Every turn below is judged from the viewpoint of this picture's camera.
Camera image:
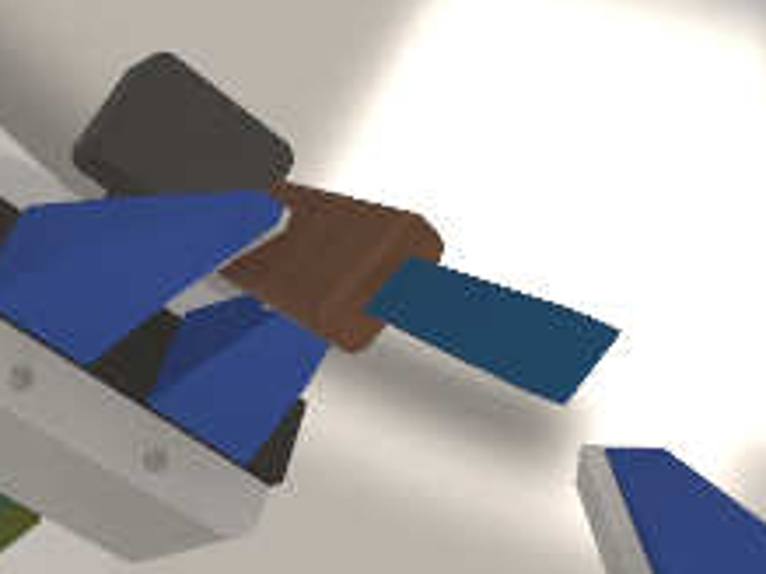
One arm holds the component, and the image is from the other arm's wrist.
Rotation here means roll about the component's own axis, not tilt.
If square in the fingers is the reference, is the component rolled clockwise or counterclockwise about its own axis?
clockwise

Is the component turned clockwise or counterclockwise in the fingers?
clockwise
